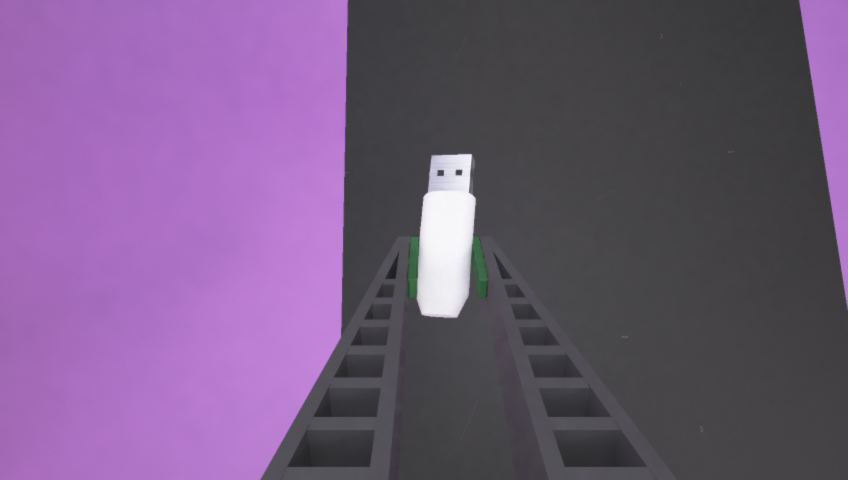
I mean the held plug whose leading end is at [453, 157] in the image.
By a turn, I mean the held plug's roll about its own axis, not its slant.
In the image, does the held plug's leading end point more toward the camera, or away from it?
Away
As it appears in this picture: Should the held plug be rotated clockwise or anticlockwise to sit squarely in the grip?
Clockwise
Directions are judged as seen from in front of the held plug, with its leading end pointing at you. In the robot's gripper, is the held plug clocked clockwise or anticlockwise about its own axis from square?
Clockwise
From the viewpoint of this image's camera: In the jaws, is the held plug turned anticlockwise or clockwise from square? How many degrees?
Anticlockwise, 15°
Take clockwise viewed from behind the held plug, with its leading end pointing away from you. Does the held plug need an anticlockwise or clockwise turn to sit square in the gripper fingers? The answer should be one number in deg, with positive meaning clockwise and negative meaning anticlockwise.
+15
